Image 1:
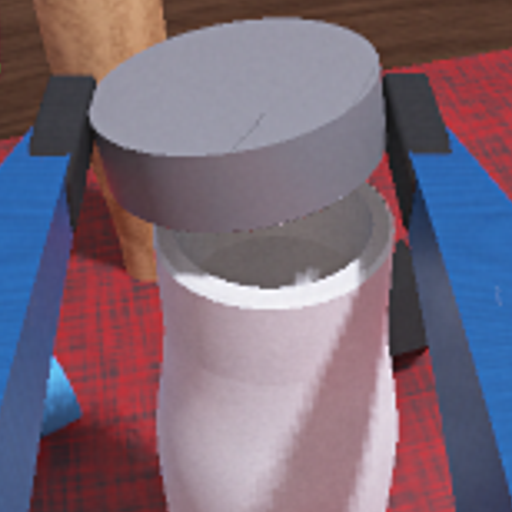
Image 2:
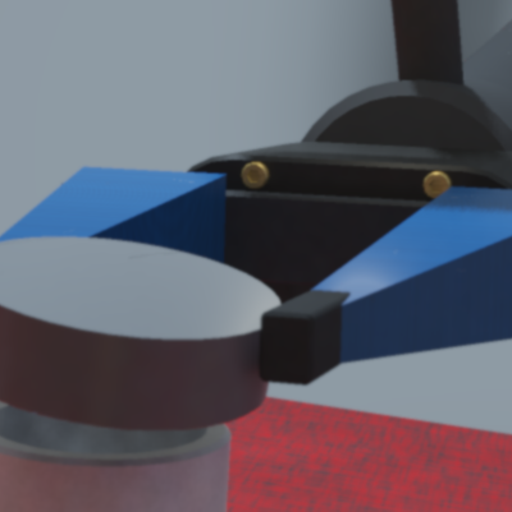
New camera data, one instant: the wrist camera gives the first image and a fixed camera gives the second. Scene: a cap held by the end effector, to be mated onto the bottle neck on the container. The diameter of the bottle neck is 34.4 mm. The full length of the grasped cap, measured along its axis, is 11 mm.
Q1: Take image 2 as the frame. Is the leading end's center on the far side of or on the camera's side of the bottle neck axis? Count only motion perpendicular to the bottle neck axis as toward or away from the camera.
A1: camera's side
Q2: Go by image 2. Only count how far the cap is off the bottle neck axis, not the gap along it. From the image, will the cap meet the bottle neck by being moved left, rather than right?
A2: Yes
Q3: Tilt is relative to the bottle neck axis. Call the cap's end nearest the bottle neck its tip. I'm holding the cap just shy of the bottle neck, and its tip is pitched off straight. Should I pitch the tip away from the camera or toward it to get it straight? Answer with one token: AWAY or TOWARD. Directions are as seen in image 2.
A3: TOWARD
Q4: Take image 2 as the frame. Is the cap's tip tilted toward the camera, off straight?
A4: No.
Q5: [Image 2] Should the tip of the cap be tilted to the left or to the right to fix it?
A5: The tip should be tilted to the right.
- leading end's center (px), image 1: (245, 149)
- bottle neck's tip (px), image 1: (273, 220)
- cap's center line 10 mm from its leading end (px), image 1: (233, 86)
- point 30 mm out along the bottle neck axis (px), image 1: (267, 28)
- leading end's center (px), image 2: (110, 370)
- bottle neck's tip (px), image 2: (97, 423)
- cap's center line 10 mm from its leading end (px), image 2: (121, 294)
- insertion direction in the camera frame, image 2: [-0.07, 0.99, 0.10]
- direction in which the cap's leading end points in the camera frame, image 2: [-0.17, 0.97, 0.20]
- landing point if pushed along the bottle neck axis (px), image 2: (106, 436)
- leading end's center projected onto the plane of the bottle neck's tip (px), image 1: (248, 198)
